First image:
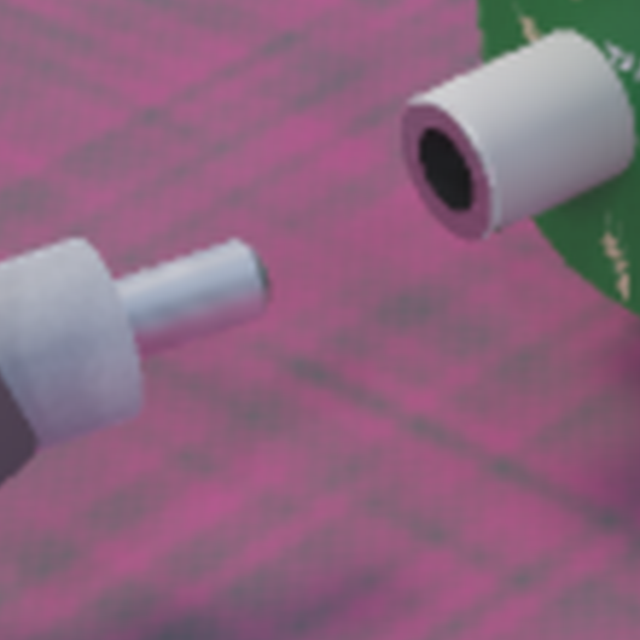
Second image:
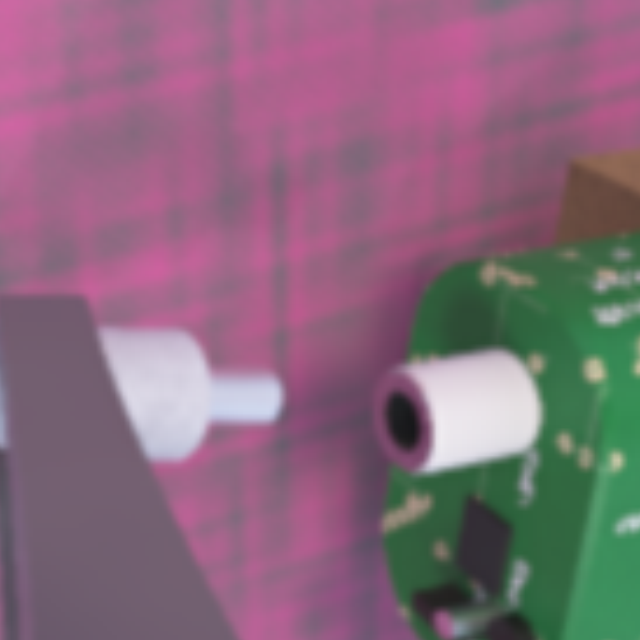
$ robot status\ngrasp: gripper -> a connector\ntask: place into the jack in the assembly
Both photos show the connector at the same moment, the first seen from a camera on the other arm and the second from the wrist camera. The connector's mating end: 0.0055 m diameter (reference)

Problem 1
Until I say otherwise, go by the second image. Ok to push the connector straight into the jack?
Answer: Not yet. Swing the connector's rear end 8.9 degrees down in the image and 6.4 degrees away from the camera, pivoting on its tip. Shift the connector 4.9 mm down in the image and 1.1 mm towards the camera. Then slide it straight in.
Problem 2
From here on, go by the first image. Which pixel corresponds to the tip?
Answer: (259, 275)
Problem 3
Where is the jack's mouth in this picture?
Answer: (446, 170)
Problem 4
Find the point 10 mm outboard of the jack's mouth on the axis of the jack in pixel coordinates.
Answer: (324, 229)
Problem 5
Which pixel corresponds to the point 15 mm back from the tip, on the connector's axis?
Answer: (46, 348)
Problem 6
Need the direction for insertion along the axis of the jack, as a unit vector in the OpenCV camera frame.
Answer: [0.72, -0.32, 0.61]
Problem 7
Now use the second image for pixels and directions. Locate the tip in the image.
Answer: (270, 395)
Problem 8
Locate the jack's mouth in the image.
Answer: (403, 421)
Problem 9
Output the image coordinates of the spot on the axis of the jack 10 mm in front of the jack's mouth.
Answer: (316, 438)
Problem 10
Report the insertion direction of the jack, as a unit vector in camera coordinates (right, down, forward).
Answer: [0.94, -0.14, 0.30]
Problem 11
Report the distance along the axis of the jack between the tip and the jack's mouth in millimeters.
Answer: 13.3 mm
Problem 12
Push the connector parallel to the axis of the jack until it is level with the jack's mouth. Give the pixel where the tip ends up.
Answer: (386, 373)
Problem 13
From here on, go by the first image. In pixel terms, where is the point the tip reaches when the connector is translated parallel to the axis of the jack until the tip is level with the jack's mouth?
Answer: (420, 196)
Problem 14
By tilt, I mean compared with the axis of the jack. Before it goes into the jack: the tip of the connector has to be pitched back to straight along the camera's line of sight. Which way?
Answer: Away from the lens
